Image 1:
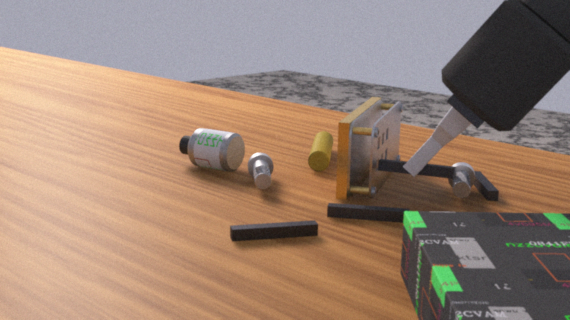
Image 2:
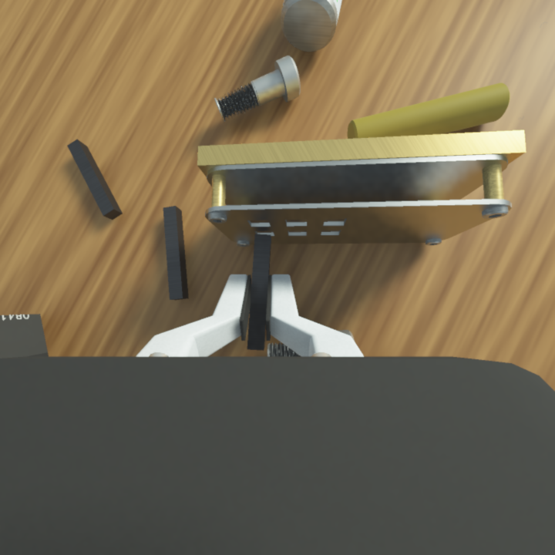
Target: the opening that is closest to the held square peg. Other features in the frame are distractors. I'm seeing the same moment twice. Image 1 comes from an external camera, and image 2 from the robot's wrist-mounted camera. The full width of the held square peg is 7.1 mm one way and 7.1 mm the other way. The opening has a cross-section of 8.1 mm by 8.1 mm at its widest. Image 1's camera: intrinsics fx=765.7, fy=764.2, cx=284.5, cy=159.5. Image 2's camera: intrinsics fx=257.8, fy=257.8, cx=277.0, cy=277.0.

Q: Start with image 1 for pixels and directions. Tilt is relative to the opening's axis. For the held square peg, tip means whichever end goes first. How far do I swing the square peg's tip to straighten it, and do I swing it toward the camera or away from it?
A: 2°, toward the camera
